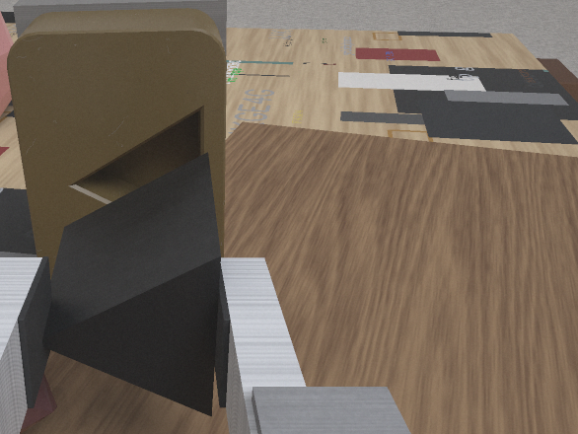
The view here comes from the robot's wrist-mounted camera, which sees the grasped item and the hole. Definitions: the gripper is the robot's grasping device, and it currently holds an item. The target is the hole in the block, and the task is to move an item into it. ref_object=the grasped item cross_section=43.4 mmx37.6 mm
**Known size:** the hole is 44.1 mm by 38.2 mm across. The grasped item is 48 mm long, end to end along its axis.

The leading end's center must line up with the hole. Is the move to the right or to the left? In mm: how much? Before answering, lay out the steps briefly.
Leading end at (158, 227), hole at (159, 183)
Gap along the axis ≈ 28.3 mm
Pushed straight in, it lands at (159, 183)
Its miss has a component of 0.2 px to the right
Scale that way ≈ 3.3 px/mm
Offset = 0.2 / 3.3 = 0.1 mm
=> Left, 0.1 mm
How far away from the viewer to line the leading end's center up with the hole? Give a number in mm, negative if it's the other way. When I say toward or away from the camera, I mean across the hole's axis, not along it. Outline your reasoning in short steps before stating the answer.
Leading end at (158, 227), hole at (159, 183)
Gap along the axis ≈ 28.3 mm
Pushed straight in, it lands at (159, 183)
Its miss has a component of 0.1 px toward the viewer
Scale that way ≈ 3.05 px/mm
Offset = 0.1 / 3.05 = 0.0 mm
=> 0.0
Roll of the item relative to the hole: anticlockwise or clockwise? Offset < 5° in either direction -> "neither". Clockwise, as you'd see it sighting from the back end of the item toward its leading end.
neither
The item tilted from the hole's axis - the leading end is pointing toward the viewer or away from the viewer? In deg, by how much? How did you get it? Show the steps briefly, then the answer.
If it were straight, the item would be seen about 28° from end-on
It's seen about 30° from end-on
Its back end leans 30 - 28 = 2° away from the viewer, so its leading end points toward the viewer
=> Toward, 2°
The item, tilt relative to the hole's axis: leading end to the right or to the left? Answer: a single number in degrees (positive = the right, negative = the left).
0
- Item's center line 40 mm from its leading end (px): (156, 319)
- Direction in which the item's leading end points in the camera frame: [-0.02, -0.57, 0.82]
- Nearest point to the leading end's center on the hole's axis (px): (158, 227)
